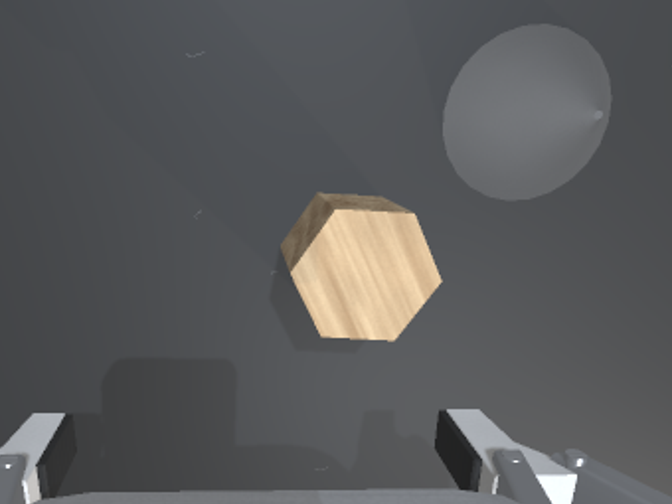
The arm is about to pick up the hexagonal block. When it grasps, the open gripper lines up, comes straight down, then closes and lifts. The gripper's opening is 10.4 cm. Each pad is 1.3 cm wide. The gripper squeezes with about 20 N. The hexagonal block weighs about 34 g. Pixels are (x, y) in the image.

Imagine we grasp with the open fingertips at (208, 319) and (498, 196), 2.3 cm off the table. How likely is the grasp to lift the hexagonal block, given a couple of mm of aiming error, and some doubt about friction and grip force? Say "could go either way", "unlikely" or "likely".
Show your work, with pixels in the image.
Way in: clear.
The fingers overlap it by 1.7 cm from their tips.
Width at the pads: 4.0 cm
Once gripped, the pads press on it head-on.
Weight: about 34 g
Center of mass: (353, 262), 0.2 cm horizontally from the middle of where it's gripped
The pads can hold that.
Answer: likely
